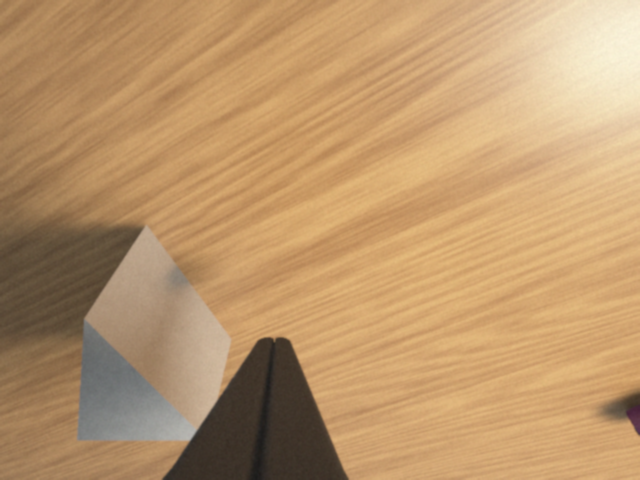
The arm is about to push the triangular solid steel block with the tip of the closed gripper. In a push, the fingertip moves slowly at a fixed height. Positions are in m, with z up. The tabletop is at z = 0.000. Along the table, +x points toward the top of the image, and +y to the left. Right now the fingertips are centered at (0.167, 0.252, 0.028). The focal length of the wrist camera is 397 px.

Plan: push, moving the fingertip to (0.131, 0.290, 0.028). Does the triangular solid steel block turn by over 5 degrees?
Yes.

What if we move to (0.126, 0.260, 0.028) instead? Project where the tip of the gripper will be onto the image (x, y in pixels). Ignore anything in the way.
(255, 430)

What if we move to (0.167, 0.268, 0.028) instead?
(210, 342)

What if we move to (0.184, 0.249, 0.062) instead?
(264, 437)

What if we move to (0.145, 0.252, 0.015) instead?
(283, 356)

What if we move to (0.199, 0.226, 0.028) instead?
(385, 237)
